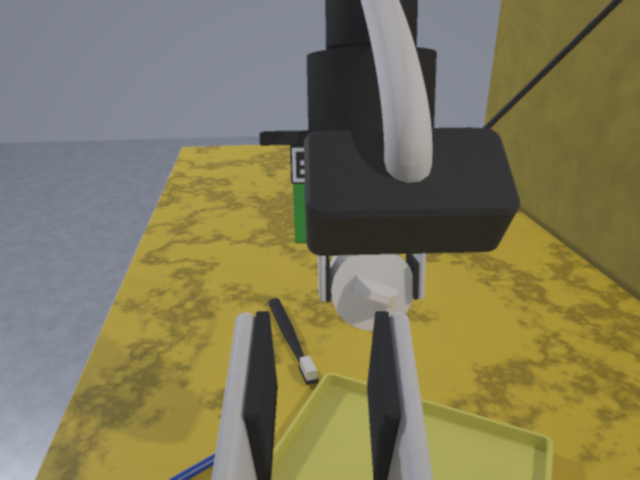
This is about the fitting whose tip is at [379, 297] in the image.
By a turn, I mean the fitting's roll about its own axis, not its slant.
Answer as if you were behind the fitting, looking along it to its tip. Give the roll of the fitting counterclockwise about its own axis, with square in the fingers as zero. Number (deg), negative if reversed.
22.2

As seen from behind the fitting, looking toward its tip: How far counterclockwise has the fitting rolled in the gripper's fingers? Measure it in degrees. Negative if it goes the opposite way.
22.2
